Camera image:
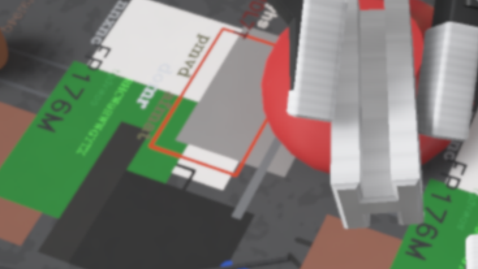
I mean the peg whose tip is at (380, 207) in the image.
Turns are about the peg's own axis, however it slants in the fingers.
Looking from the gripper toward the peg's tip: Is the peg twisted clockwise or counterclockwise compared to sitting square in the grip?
Clockwise
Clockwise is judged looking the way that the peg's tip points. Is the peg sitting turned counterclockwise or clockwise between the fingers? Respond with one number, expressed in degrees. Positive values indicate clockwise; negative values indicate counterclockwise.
+18
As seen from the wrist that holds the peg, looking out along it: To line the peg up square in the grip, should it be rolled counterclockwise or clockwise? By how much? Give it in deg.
Counterclockwise, 18 degrees
